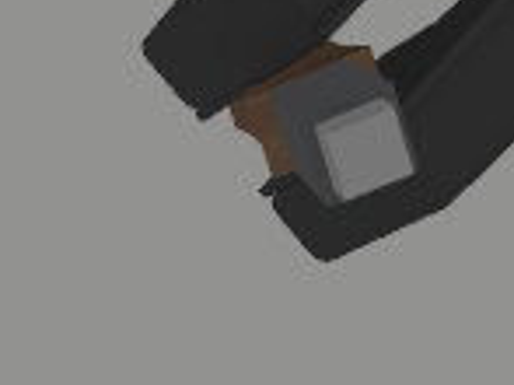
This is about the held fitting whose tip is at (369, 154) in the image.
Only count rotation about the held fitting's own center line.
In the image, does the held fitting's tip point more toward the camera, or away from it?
Toward
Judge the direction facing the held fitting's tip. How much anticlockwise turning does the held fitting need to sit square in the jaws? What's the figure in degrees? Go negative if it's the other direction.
+20
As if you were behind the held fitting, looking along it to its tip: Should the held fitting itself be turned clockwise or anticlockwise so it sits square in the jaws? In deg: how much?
20° clockwise
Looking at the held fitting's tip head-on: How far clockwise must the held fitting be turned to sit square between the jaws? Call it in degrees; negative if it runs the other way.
-20
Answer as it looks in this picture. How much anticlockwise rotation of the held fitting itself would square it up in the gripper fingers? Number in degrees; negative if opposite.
+20
